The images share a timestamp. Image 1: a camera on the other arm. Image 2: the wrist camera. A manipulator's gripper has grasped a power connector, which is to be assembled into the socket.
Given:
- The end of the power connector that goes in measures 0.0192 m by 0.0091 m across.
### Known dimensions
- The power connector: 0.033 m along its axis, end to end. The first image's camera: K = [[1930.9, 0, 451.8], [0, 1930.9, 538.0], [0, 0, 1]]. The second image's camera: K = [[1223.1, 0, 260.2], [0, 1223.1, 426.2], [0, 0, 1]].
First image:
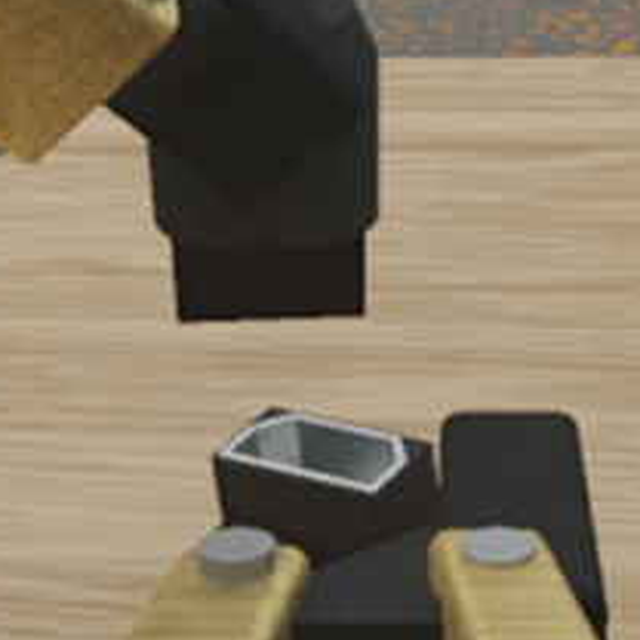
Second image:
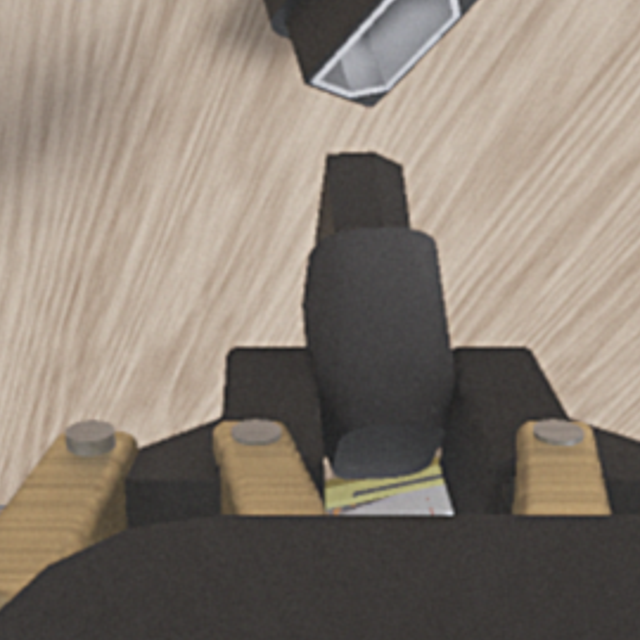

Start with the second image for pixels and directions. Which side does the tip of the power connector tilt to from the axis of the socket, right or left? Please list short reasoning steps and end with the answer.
Tip at [357, 196]
30 mm back along its center line: [384, 430]
If it were straight, that would be at [425, 415]
The difference has a component of 45.1 px left
At about 9.21 px/mm, that's 45.1 / 9.21 = 4.9 mm
Its back end leans asin(4.9 / 30) = 9° that way, so its tip points right
Answer: right
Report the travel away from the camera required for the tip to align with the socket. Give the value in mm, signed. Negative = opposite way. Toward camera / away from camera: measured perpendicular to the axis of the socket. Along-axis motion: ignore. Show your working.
The second image: tip at [357, 196], socket at [392, 40]
The first image: tip at [270, 296], socket at [321, 448]
Let g be the gap along the axis, d the offset away from the second image's camera, and s the offset to the right in the second image
s ≈ -10.2 mm
In the second image it looks 15.1 mm out along the axis: 0.75 g + 0.66 d + 0.03 s = 15.1
In the first image it looks -2.9 mm across the axis (right is positive): 0.96 d - 0.28 s = -2.9
Solving: g = 25.8 mm, d = -6.0 mm
Answer: 6.0
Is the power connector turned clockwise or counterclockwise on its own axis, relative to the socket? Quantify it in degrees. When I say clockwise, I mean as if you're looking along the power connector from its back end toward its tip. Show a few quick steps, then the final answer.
Across its tip, its midline runs from [319, 198] to [395, 195]
Matched to the socket, that would run from [327, 185] to [385, 207]
So it's rolled about 35° counterclockwise
Answer: counterclockwise, 35°
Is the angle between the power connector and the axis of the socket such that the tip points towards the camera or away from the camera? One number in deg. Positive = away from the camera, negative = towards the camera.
-3
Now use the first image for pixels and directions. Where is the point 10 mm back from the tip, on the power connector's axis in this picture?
[267, 213]
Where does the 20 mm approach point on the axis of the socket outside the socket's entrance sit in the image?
[298, 293]
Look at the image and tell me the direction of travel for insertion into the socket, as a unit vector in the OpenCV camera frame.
[0.08, 0.83, 0.56]
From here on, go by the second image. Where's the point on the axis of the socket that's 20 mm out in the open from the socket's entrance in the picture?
[434, 158]
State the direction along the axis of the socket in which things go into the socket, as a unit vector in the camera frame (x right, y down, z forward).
[-0.21, -0.87, 0.44]
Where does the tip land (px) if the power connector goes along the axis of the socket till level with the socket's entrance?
[308, 39]
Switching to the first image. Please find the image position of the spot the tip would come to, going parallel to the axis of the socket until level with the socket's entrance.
[302, 504]
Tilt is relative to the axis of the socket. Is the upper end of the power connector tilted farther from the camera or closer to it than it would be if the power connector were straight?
closer
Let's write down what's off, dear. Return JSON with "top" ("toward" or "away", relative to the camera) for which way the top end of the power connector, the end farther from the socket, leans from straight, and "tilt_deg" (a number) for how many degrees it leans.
{"top": "toward", "tilt_deg": 8}
